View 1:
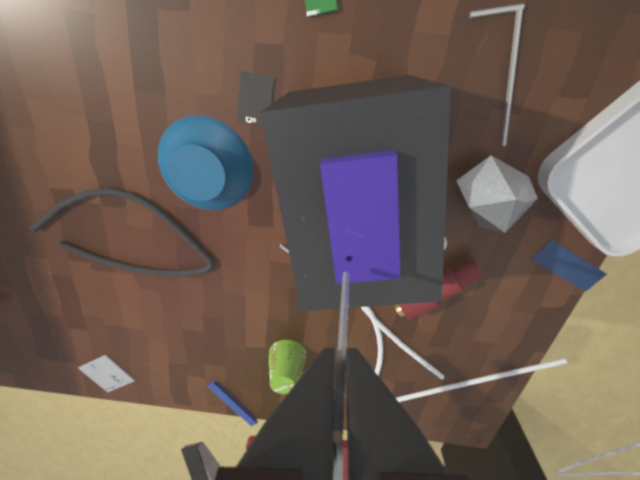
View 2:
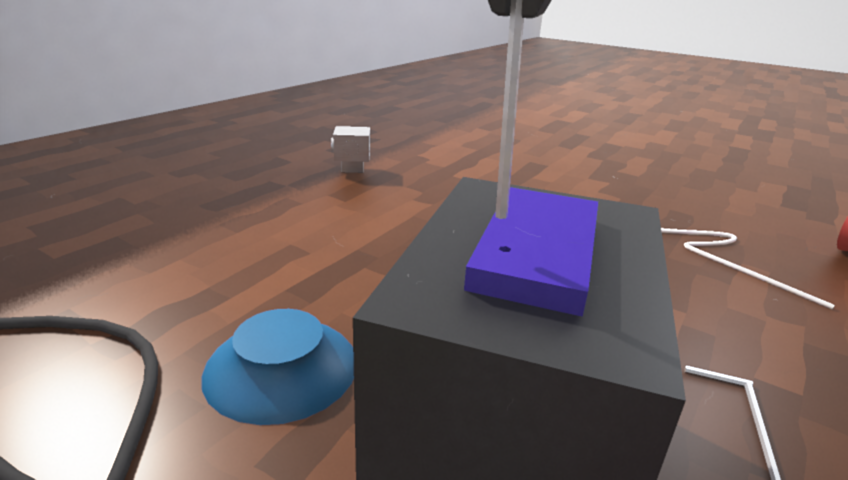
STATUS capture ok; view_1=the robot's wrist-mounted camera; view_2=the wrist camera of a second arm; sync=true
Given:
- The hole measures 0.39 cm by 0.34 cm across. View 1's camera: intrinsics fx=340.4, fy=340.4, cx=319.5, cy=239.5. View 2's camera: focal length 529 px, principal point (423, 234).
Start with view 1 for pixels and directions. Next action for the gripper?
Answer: Swing the gripped component's tail end 3° right, pivoting on its tip. Twist it 6° counterclockwise, as seen from its tail end. Shift the gripped component 1.8 mm right and 1.9 mm toward the camera. Then guide it straight in.
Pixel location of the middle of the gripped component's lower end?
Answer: (346, 274)
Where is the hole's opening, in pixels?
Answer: (349, 258)
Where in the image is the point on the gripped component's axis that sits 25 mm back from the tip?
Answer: (344, 307)
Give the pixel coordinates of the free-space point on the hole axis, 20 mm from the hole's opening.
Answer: (350, 282)
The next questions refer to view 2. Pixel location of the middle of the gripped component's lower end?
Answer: (501, 217)
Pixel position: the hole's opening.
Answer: (504, 249)
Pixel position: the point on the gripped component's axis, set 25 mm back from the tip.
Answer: (508, 129)
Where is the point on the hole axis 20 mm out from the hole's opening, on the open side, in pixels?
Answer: (513, 185)
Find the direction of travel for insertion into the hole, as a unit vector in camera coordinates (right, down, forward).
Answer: [-0.04, 0.89, 0.46]
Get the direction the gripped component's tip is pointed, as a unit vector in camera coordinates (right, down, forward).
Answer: [-0.01, 0.91, 0.42]
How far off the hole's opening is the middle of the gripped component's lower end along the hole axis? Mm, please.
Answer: 10.8 mm
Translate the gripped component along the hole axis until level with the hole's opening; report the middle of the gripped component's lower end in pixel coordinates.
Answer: (497, 250)
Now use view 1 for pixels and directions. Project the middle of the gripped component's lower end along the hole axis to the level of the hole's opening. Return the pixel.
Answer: (345, 262)
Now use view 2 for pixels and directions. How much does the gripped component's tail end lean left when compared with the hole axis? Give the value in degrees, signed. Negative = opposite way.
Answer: 2
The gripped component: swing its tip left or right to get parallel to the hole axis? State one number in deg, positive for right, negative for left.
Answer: -2
